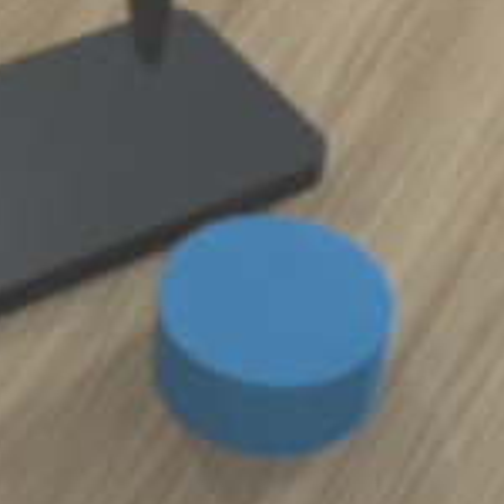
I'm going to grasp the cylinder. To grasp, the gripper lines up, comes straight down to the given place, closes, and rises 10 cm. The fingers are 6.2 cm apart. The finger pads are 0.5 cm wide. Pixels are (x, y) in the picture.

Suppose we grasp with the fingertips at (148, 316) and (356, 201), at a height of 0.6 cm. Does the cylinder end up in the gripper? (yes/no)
no
